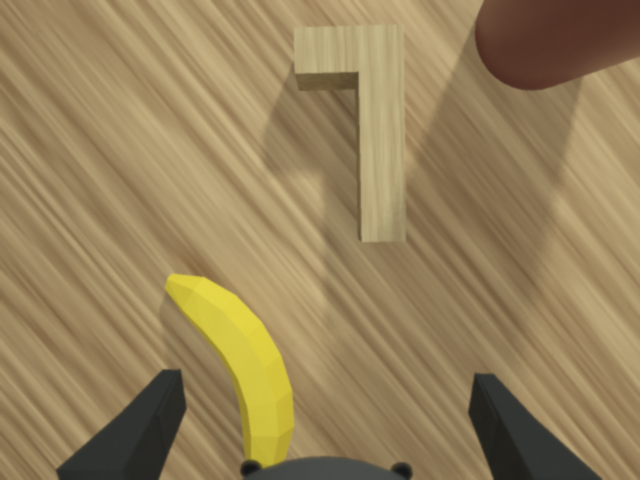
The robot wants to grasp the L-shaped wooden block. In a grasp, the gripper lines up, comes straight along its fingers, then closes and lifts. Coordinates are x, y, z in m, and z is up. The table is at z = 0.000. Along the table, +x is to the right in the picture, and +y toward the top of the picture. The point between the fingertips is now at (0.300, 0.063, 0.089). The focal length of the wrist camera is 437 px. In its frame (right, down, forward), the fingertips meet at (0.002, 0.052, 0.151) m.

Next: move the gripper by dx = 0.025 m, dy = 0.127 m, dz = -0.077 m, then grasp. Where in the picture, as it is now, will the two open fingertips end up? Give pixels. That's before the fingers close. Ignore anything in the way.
(279, 85) and (476, 85)

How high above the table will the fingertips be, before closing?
0.013 m

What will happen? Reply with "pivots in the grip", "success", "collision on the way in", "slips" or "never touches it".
success

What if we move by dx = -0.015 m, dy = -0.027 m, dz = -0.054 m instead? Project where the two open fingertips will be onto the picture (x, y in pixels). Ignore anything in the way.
(191, 399) and (399, 402)

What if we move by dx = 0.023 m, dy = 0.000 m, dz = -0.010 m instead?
(253, 379) and (524, 382)
